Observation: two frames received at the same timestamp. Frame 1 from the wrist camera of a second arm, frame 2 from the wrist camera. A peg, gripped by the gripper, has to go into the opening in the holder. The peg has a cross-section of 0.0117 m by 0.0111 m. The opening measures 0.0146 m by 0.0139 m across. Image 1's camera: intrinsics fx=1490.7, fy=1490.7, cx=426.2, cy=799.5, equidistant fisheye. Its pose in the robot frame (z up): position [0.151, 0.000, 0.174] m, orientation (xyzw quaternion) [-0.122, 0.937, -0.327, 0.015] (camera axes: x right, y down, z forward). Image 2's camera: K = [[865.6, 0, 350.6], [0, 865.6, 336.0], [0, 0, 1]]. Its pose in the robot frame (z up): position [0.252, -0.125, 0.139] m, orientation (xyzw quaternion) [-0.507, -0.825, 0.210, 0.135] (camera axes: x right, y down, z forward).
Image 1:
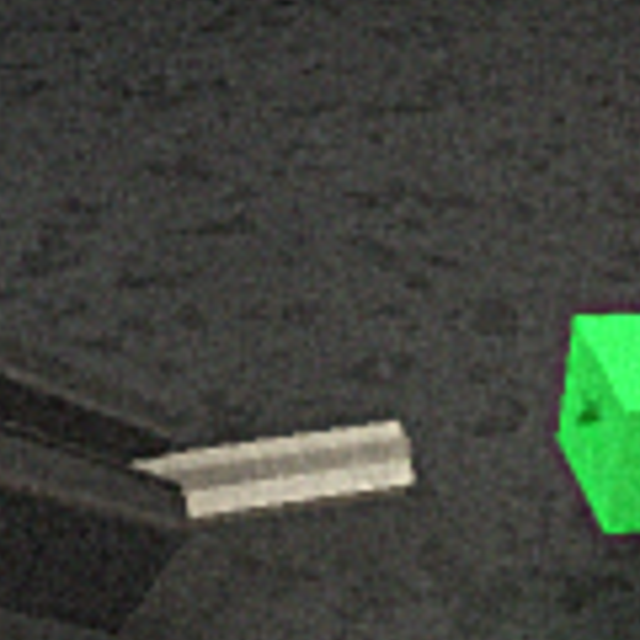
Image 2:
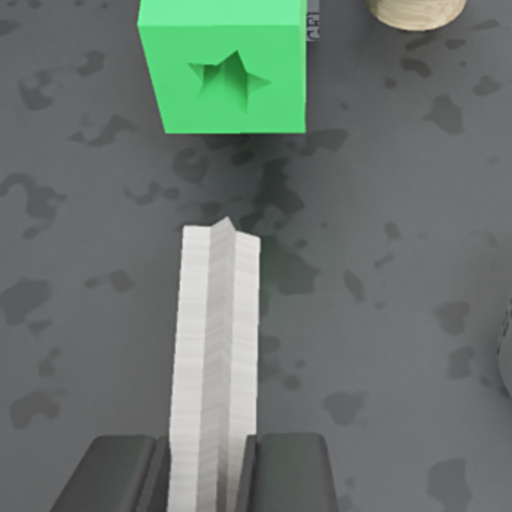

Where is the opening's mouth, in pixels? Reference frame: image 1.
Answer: (590,425)

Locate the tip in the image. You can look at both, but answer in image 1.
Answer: (405,458)

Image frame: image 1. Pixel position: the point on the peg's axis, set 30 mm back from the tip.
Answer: (214,486)

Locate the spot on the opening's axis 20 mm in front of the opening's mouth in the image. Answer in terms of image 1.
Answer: (469,437)

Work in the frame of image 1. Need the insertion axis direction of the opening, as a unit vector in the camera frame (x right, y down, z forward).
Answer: [0.97, -0.16, 0.19]

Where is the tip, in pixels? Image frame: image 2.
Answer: (220,237)

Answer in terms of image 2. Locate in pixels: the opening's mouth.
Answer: (227,82)

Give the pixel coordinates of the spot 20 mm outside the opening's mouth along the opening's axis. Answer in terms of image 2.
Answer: (221,175)

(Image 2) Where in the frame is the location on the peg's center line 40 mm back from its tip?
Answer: (208,485)

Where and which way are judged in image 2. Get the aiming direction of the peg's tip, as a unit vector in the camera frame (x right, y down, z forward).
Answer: [-0.03, -0.88, 0.47]

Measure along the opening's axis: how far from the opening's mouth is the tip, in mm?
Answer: 30.0 mm

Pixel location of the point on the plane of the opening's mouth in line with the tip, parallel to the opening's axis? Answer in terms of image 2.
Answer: (229,94)

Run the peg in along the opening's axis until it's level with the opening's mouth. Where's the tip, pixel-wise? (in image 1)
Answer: (588,438)

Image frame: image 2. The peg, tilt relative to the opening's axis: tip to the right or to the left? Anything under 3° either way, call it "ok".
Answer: ok

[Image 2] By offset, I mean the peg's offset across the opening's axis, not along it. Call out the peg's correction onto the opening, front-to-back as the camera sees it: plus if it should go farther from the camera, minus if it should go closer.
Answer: -2.7 mm
